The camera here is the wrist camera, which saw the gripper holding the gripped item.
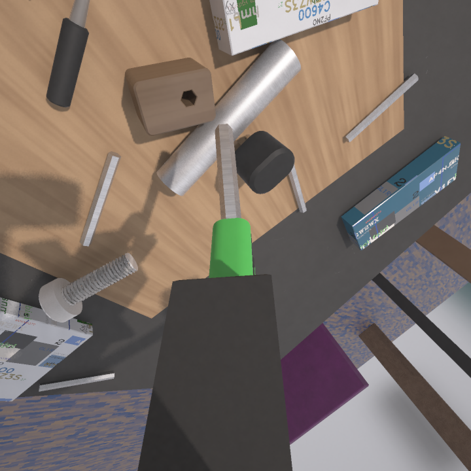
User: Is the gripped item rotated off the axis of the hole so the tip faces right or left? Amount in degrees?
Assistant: right, 17°
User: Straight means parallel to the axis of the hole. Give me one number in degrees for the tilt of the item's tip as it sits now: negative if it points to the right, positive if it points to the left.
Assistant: -17°
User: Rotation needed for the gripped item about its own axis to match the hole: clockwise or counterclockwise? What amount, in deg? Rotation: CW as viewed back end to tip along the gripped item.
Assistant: clockwise, 3°
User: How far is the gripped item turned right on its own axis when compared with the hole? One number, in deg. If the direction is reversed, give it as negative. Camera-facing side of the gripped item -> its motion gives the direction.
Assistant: -3
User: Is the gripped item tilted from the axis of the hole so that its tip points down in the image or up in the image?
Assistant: up
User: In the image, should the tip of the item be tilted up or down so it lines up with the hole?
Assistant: down
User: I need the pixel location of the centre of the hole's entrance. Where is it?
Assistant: [189, 98]
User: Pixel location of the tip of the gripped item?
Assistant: [223, 129]
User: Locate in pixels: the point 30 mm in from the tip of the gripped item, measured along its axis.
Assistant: [229, 193]
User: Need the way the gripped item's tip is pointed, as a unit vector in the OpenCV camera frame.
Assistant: [-0.08, -0.92, 0.38]
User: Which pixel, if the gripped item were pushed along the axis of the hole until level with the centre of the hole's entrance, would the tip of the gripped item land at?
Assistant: [191, 98]
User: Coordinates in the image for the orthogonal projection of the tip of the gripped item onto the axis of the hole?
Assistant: [221, 130]
